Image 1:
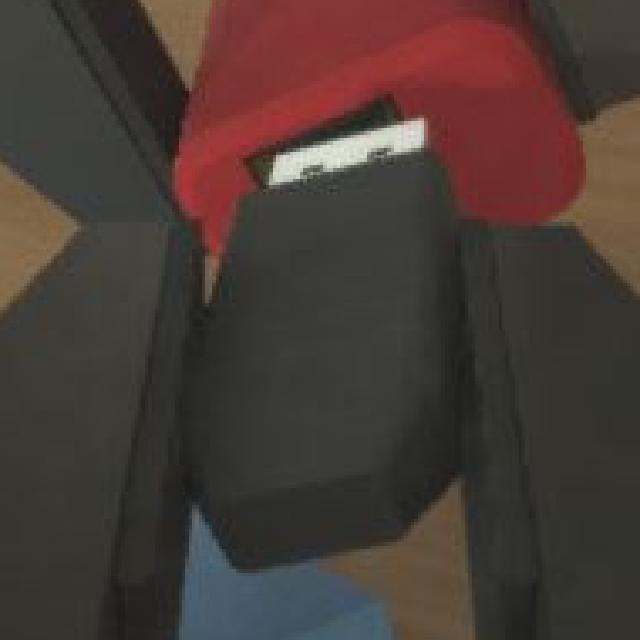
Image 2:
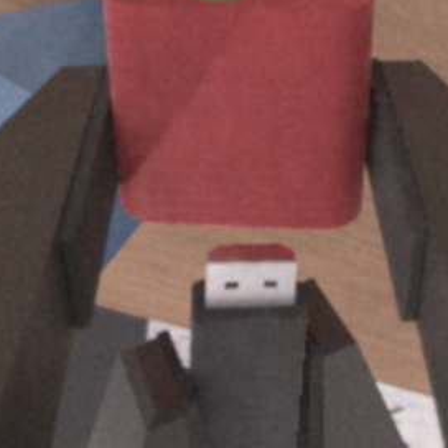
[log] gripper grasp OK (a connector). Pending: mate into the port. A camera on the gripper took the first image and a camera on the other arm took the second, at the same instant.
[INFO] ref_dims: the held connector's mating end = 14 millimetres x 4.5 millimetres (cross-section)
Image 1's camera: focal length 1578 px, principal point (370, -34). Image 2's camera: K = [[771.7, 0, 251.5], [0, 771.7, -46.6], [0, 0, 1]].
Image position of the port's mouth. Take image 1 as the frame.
(330, 152)

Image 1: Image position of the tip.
(358, 157)

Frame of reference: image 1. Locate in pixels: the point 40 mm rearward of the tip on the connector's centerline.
(314, 462)

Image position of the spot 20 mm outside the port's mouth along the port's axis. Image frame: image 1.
(323, 277)

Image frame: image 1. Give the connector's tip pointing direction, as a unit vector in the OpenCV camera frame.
[0.07, -0.40, 0.92]

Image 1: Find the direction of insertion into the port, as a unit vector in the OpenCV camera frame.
[0.00, -0.41, 0.91]

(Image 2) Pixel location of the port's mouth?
(225, 207)

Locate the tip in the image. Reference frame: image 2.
(251, 252)

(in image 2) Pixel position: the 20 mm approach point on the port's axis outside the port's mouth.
(227, 303)

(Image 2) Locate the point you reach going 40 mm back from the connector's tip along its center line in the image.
(240, 436)

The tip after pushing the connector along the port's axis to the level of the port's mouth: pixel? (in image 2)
(250, 217)

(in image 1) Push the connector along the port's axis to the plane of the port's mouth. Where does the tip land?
(359, 118)

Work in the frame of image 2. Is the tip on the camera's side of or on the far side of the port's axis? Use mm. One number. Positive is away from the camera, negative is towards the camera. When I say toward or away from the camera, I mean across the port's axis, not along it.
-2

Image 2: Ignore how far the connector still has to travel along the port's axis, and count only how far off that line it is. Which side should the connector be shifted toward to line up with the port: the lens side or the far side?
the far side

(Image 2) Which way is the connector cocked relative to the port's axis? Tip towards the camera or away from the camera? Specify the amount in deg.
Away, 2.1 degrees

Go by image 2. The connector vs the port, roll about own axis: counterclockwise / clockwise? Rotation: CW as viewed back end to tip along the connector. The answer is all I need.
Clockwise

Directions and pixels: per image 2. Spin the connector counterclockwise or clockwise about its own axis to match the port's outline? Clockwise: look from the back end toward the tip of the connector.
Counterclockwise

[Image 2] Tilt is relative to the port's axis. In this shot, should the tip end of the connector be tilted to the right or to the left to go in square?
It should be tilted to the left.

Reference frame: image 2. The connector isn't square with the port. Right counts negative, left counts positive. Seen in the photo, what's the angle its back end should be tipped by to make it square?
-3.0°
